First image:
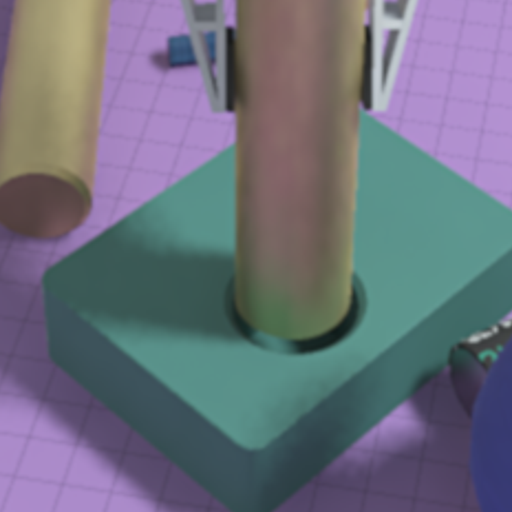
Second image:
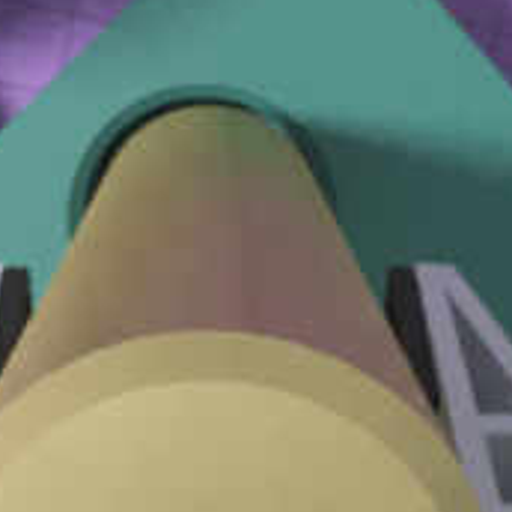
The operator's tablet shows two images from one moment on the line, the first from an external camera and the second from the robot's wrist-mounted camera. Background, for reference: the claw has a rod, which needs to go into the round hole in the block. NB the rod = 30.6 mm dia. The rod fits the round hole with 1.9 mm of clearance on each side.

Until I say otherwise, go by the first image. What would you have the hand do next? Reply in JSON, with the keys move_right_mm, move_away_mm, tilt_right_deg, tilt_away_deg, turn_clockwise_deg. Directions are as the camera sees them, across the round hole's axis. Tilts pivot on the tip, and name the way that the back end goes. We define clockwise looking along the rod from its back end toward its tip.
{"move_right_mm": 0.8, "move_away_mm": 1.1, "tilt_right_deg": 0, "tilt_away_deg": 0, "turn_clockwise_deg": 0}
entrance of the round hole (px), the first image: [295, 300]
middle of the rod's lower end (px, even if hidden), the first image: [292, 300]
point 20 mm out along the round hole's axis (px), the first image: [296, 248]
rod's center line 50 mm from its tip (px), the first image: [296, 164]
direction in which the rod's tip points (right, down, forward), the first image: [-0.05, 0.76, 0.64]
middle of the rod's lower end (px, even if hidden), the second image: [209, 215]
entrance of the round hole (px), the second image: [203, 222]
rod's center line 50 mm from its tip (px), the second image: [209, 295]
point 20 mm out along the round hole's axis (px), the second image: [202, 249]
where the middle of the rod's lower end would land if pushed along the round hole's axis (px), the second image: [209, 214]
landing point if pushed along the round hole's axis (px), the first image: [292, 303]

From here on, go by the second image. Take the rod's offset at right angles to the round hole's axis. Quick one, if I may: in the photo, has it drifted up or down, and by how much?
Up, 1.1 mm

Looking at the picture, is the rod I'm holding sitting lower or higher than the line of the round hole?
higher
